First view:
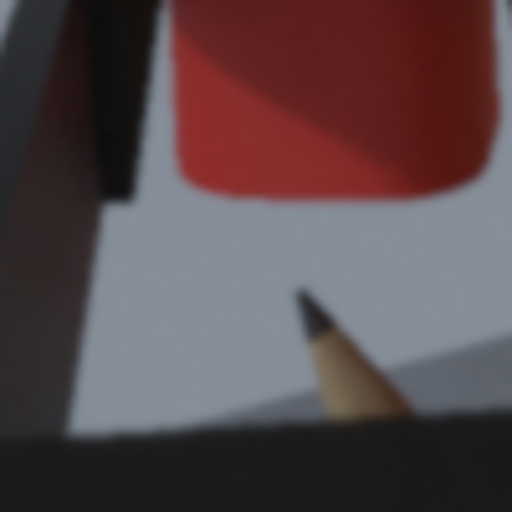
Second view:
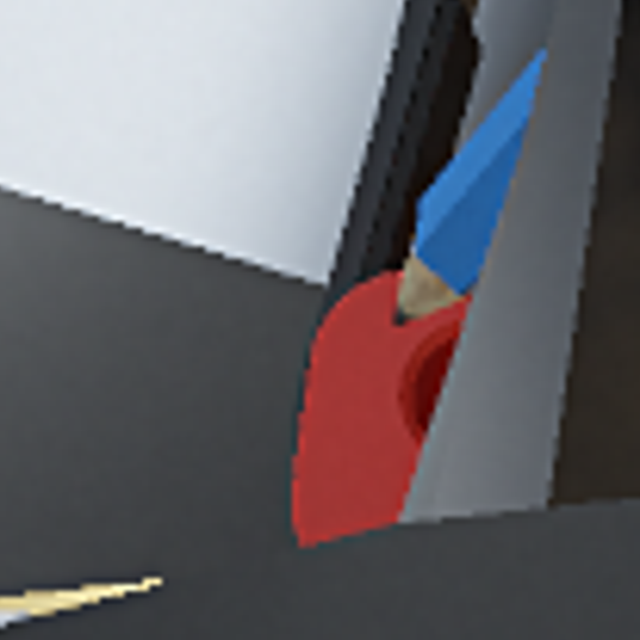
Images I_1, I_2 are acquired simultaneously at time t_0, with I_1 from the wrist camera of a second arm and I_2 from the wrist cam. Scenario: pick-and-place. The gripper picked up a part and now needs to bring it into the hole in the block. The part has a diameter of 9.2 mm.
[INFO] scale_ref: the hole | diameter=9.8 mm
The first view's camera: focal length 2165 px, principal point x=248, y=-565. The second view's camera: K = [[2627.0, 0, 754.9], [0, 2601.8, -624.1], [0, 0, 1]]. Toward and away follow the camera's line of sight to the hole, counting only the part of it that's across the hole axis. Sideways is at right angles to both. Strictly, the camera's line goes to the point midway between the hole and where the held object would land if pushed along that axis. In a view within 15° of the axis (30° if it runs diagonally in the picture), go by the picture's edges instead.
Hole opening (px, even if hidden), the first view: x=359, y=156
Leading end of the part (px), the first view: x=299, y=290
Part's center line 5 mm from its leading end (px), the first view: x=333, y=352
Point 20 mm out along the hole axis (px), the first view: x=372, y=420
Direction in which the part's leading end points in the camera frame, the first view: [-0.50, -0.84, 0.22]
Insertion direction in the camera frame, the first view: [-0.05, -1.00, -0.01]
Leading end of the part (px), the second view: x=397, y=320
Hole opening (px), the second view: x=470, y=388
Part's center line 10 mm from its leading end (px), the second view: x=446, y=263
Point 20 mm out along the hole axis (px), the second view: x=435, y=296
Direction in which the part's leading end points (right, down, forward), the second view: [-0.45, 0.66, 0.60]
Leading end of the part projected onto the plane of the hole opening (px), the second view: x=415, y=362
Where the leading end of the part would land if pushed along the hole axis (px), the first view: x=292, y=164
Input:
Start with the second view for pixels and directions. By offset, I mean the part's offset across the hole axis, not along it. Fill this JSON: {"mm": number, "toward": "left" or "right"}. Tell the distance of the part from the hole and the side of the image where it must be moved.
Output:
{"mm": 3.3, "toward": "right"}
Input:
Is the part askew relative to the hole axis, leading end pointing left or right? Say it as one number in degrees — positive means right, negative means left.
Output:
-29.7
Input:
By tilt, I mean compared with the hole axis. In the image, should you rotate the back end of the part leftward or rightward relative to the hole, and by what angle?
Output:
Leftward, 29.7°
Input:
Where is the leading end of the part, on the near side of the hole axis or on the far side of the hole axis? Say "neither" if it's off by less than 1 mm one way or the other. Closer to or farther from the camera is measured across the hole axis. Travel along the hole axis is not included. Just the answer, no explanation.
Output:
Far side
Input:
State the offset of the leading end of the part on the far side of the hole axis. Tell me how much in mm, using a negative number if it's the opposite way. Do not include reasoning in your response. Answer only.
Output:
3.9
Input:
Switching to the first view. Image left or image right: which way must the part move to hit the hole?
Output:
Image right
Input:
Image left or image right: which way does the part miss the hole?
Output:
Image left
